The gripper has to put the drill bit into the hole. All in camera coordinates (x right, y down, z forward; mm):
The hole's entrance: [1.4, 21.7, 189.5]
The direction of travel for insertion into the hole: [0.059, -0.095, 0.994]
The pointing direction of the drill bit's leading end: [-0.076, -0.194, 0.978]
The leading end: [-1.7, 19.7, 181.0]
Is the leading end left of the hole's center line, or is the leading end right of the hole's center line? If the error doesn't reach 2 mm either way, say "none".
Left

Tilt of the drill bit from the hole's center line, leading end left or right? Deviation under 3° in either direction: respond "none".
Left

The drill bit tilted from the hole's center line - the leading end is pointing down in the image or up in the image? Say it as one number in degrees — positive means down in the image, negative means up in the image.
-5.7

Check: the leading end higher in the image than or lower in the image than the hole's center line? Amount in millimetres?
Higher, 3 mm
